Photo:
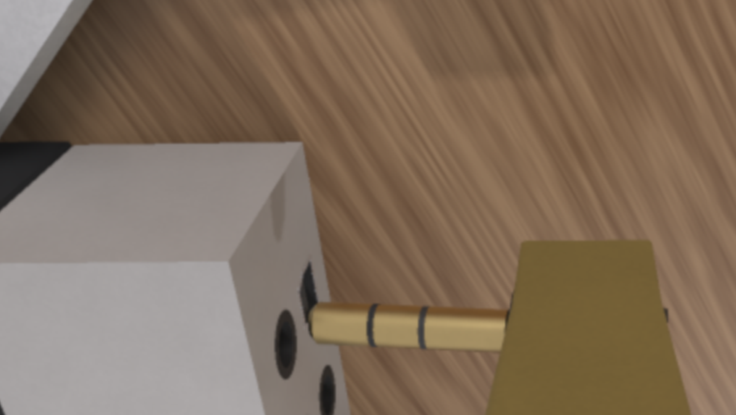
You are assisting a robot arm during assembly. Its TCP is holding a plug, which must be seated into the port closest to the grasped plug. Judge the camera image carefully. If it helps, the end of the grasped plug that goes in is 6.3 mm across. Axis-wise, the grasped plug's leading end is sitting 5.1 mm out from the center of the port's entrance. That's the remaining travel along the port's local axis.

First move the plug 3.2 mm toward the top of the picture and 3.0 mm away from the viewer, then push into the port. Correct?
No. That move goes the wrong way. Tilt the plug's rear end 3 degrees toward the top of the picture and 4 degrees away from the viewer, pivoting on its tip. Shift the plug 3.2 mm toward the bottom of the picture and 3.0 mm away from the viewer. Then slide it straight in.
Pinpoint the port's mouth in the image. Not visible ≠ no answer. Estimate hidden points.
(285, 344)
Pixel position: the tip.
(313, 322)
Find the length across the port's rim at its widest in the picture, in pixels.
47 px
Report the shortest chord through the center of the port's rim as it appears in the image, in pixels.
15 px
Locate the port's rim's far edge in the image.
(293, 344)
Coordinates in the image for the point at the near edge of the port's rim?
(278, 344)
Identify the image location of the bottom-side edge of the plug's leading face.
(312, 337)
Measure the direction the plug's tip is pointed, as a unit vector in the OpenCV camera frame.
[-0.99, -0.04, 0.10]
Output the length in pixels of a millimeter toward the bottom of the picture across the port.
6.6
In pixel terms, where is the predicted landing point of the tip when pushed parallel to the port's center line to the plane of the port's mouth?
(279, 322)
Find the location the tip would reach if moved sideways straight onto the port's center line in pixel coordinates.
(319, 344)
